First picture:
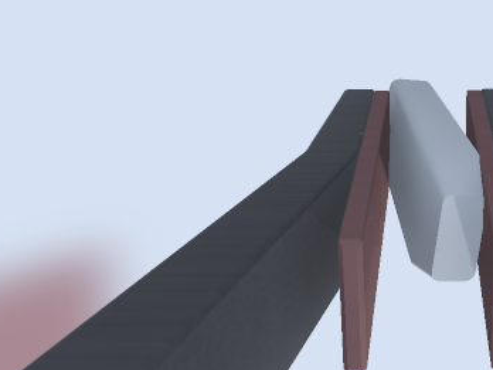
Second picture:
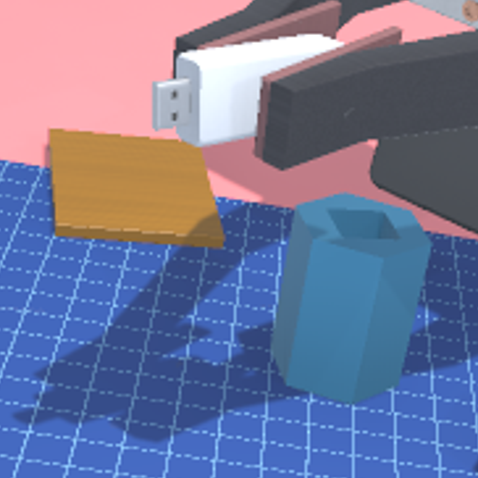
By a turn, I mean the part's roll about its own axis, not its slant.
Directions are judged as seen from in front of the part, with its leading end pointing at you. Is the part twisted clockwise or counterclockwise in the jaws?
Counterclockwise
